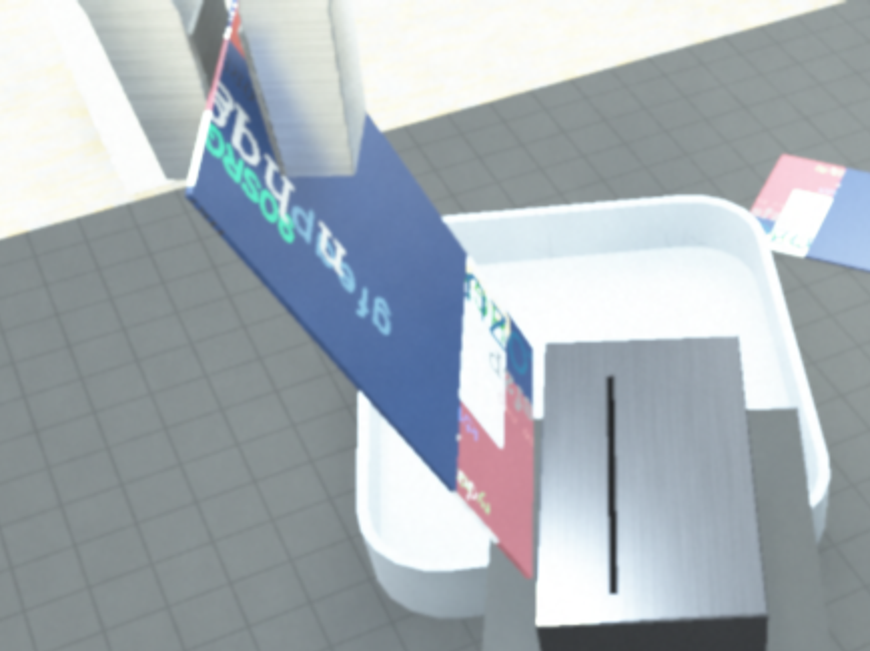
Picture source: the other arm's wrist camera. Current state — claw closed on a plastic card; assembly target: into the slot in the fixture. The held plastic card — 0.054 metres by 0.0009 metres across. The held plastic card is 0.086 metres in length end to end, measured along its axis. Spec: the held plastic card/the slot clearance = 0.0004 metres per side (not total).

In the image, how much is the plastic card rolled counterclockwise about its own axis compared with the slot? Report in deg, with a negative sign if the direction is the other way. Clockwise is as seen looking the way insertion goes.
0

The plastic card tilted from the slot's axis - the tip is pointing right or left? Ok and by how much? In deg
right, 21°

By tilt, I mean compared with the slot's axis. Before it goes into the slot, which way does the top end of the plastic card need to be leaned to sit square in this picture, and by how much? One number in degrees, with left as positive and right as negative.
-21°

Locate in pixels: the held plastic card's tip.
[531, 457]

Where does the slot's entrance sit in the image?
[611, 478]

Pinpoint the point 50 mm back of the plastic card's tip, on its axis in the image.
[375, 258]

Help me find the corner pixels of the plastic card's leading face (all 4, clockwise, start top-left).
[530, 355], [534, 354], [532, 571], [527, 573]

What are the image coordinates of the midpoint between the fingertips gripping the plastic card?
[269, 141]

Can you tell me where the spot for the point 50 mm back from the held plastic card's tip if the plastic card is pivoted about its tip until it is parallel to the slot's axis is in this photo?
[493, 225]

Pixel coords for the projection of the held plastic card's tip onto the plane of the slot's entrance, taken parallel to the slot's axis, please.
[535, 482]
